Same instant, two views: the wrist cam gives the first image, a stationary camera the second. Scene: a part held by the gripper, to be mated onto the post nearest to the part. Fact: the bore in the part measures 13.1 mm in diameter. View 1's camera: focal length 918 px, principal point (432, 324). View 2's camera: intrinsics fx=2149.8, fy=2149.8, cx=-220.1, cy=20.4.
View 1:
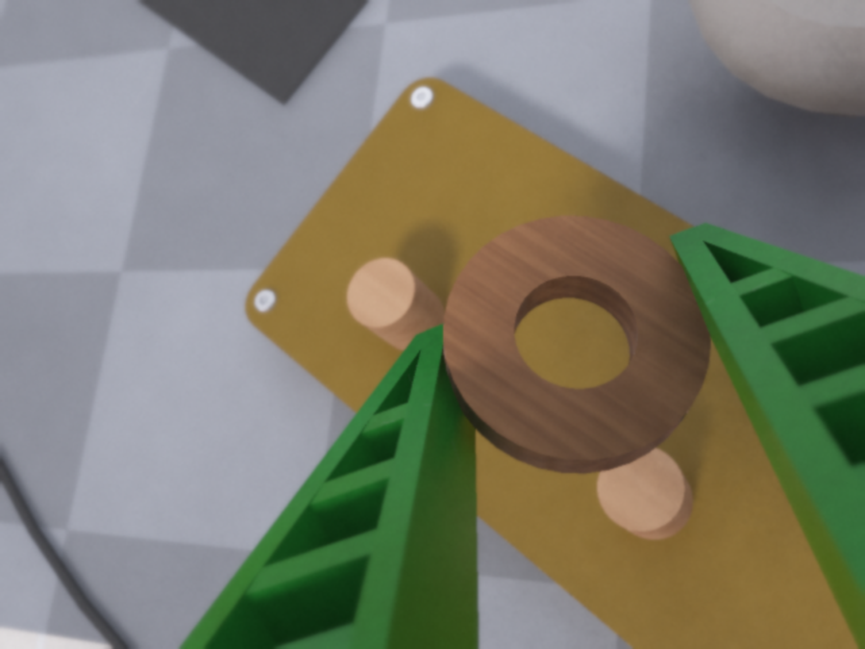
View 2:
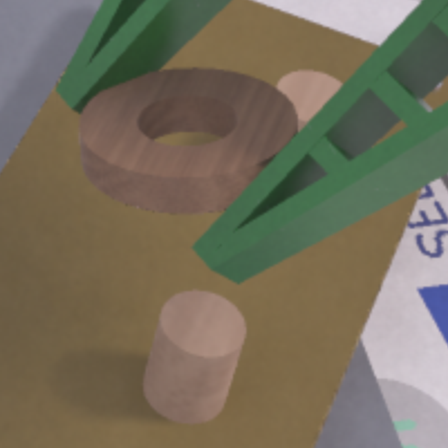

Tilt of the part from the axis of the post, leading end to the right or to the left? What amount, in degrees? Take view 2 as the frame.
14° right
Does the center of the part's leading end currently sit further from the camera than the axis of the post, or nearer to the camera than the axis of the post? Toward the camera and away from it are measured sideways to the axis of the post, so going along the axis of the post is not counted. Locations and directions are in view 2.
nearer
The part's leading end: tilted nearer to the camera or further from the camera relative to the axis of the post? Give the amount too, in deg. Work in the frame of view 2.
12° nearer
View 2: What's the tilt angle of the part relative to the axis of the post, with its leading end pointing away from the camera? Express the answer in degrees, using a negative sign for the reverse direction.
-12
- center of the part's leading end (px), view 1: (570, 350)
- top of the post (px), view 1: (640, 487)
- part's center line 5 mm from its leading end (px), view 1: (575, 333)
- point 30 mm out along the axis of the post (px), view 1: (606, 454)
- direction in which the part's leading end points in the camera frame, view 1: [0.04, 0.41, 0.91]
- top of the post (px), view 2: (203, 323)
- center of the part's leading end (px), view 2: (188, 157)
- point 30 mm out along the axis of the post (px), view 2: (243, 182)
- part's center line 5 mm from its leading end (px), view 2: (187, 124)
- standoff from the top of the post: 39.0 mm
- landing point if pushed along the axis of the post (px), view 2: (140, 343)
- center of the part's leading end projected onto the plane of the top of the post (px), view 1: (622, 418)
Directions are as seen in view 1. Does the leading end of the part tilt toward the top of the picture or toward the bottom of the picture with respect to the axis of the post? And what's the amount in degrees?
6° down
